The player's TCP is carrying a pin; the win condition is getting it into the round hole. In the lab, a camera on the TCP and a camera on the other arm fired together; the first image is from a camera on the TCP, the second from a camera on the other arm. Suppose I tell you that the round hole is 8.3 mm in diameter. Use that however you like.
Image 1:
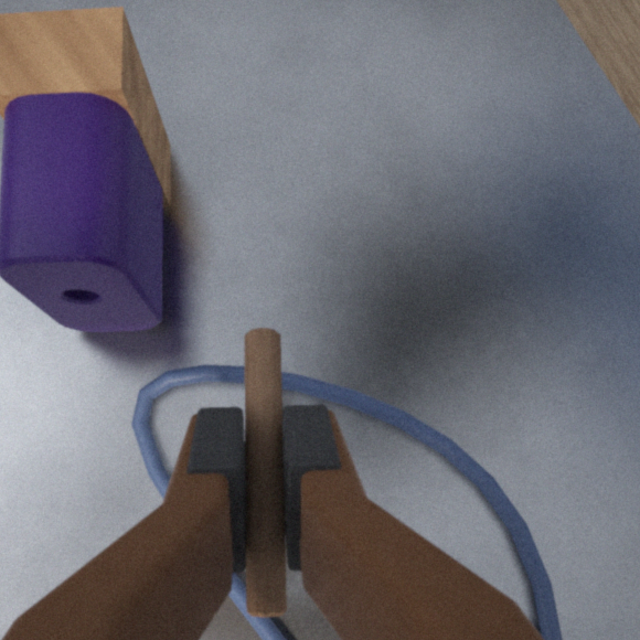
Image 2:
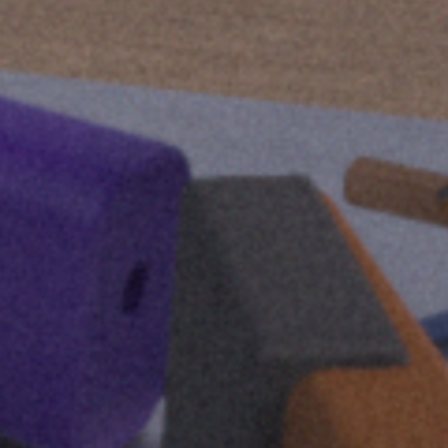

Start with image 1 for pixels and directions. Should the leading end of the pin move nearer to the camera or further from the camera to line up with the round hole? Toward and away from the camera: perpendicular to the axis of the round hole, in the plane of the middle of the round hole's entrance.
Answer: further

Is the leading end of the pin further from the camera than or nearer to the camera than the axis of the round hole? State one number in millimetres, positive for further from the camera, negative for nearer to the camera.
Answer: -16.7
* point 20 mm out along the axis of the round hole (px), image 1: (78, 378)
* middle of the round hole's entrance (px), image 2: (137, 290)
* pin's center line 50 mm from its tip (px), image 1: (266, 567)

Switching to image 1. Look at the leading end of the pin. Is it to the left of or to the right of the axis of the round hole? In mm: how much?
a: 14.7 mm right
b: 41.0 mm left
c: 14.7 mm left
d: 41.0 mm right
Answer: d

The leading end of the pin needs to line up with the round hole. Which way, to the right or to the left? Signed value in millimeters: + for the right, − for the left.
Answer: -41.0
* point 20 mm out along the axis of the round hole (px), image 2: (263, 333)
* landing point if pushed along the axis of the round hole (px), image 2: (275, 158)
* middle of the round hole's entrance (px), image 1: (81, 297)
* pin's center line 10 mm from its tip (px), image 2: (412, 193)

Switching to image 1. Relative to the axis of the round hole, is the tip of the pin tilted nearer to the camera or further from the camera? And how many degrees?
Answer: further, 3°

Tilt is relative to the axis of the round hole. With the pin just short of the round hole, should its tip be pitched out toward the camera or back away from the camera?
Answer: Out toward the camera
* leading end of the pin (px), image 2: (351, 179)
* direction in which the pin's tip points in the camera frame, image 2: [-0.79, -0.23, 0.57]
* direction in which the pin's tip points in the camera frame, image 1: [-0.02, -0.97, 0.22]

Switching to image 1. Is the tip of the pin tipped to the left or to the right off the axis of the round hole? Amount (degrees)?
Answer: right, 1°
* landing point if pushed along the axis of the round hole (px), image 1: (261, 277)
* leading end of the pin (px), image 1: (262, 332)

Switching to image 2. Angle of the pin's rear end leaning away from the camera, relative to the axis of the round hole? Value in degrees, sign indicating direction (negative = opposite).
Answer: -2
